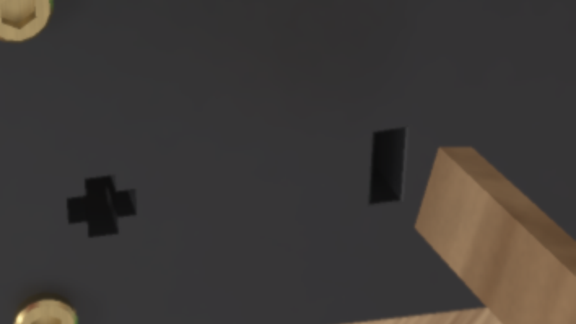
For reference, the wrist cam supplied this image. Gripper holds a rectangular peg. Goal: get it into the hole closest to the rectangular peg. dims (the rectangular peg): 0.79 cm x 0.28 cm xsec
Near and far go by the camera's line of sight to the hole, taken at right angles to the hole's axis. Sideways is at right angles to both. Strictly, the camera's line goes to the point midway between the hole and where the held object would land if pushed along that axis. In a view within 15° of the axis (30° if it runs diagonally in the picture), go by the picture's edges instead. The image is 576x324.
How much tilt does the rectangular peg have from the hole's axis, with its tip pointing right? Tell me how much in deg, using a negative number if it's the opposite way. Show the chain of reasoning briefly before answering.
Tip at (441, 187)
10 mm back along its center line: (495, 241)
If it were straight, that would be at (486, 242)
The difference has a component of 8.0 px right
At about 13.59 px/mm, that's 8.0 / 13.59 = 0.6 mm
Its rear end leans asin(0.6 / 10) = 3° that way, so its tip points left
Final answer: -3

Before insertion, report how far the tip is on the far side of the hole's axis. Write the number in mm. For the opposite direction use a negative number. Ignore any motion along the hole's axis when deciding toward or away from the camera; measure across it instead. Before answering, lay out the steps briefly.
Tip at (441, 187), hole at (388, 167)
Gap along the axis ≈ 14.6 mm
Pushed straight in, it lands at (387, 120)
Its miss has a component of 39.8 px toward the camera
Scale that way ≈ 8.71 px/mm
Offset = 39.8 / 8.71 = 4.6 mm
Final answer: -4.6

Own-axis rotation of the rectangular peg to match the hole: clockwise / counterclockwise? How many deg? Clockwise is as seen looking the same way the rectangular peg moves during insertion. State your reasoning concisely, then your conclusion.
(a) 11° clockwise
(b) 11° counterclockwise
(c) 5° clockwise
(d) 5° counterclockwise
Across its tip, its midline runs from (429, 226) to (454, 146)
Matched to the hole, that would run from (438, 225) to (445, 147)
So it's rolled about 11° clockwise
Final answer: b
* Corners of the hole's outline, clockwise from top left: (374, 132), (406, 128), (401, 201), (370, 205)
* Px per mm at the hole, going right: 11.1
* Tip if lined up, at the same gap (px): (441, 237)
